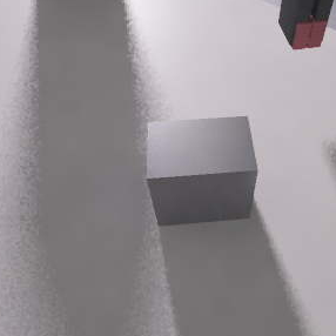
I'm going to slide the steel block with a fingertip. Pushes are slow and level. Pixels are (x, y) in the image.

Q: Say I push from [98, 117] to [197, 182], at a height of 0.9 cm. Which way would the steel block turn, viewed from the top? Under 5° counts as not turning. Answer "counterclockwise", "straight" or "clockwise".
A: counterclockwise
